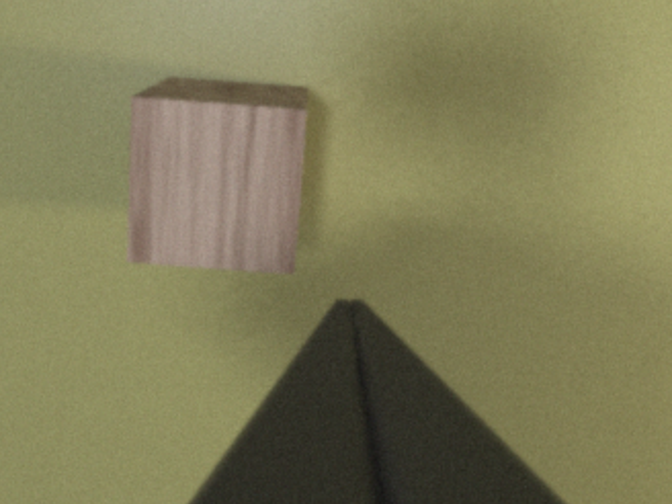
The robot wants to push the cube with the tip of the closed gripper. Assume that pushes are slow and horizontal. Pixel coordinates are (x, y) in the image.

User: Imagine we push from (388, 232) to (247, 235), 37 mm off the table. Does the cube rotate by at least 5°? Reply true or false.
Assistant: true

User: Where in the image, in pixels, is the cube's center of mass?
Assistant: (226, 166)

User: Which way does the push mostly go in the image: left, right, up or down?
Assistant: left
